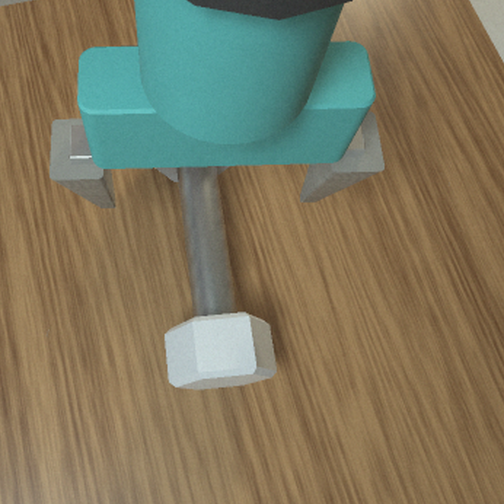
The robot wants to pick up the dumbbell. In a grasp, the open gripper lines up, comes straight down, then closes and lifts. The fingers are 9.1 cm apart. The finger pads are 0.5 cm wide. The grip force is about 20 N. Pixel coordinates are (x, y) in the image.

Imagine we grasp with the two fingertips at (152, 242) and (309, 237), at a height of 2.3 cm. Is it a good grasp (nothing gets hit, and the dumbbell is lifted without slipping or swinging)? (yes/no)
yes
